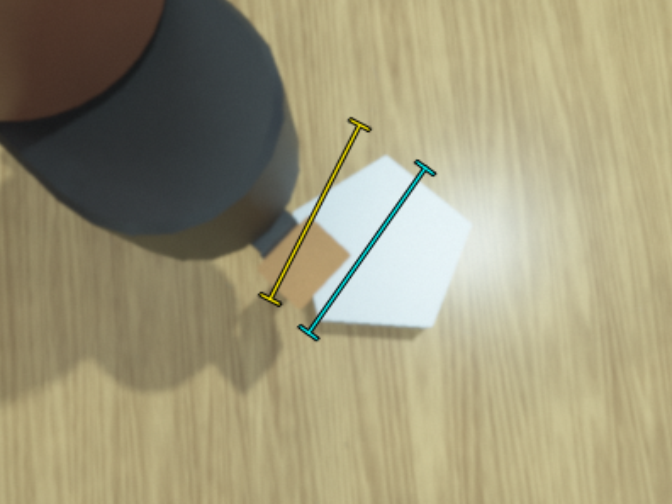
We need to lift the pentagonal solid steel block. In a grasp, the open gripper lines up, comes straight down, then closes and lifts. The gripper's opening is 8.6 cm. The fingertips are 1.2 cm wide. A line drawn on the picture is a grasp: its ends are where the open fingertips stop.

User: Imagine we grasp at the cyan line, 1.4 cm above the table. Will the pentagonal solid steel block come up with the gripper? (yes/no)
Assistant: yes
